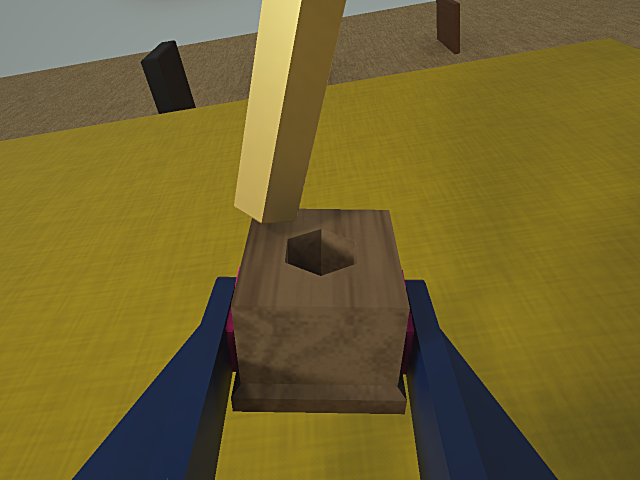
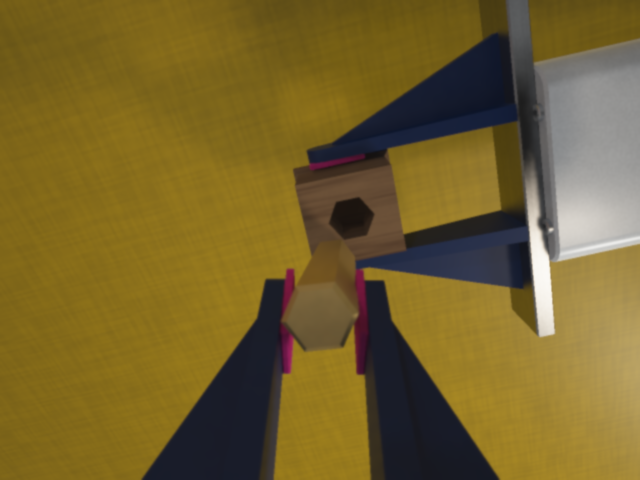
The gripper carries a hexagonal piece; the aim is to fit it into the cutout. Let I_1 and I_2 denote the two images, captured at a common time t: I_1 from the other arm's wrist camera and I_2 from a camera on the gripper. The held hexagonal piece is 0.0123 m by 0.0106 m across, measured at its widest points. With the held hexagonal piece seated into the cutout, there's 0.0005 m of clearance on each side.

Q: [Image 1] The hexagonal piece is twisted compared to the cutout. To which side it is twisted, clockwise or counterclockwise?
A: Clockwise
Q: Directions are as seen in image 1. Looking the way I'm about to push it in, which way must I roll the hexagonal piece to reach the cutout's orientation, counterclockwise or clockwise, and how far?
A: Counterclockwise, 5°.
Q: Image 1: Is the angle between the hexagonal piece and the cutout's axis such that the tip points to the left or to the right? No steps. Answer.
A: left
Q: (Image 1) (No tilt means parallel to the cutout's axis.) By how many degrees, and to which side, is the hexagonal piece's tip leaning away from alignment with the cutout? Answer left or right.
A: 12 degrees, left
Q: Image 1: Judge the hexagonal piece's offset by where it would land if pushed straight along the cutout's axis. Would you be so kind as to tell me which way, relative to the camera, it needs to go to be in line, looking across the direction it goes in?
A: Toward the camera
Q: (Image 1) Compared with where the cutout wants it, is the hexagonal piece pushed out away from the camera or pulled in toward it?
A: Pushed out
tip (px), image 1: (267, 208)
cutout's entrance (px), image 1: (321, 250)
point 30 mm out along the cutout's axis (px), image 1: (323, 63)
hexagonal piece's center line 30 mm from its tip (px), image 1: (300, 27)
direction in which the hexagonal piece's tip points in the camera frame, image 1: [-0.22, 0.81, 0.55]
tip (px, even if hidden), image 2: (333, 258)
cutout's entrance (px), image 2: (351, 218)
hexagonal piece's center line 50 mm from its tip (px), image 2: (323, 299)
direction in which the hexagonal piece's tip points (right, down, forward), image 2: [0.06, -0.11, 0.99]
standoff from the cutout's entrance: 4 mm
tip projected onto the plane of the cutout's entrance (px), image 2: (333, 254)
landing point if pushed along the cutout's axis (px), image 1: (268, 226)
